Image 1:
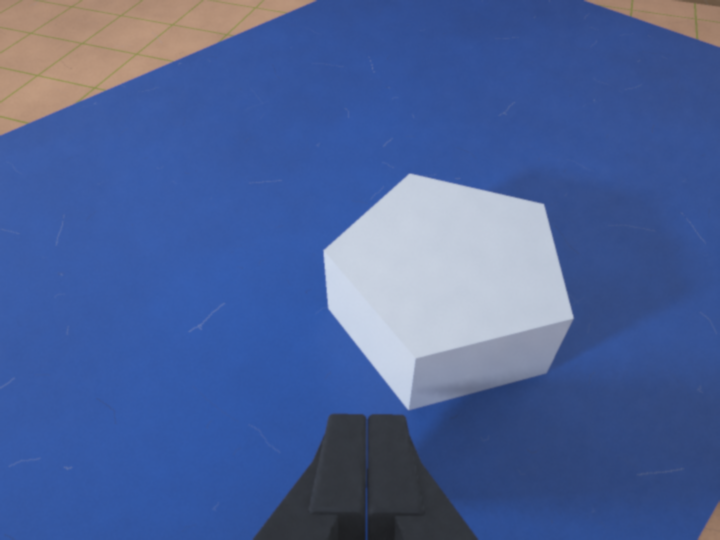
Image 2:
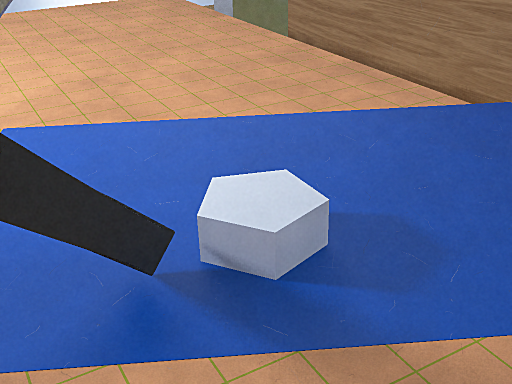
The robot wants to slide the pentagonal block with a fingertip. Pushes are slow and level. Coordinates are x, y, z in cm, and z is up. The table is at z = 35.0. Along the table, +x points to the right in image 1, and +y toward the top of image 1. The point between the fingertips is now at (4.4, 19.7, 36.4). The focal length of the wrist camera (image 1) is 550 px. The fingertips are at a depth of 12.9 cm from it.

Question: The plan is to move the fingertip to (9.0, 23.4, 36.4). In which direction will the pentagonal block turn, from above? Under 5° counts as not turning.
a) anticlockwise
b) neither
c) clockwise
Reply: a

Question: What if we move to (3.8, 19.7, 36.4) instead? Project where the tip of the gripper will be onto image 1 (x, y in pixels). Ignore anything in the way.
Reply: (341, 464)
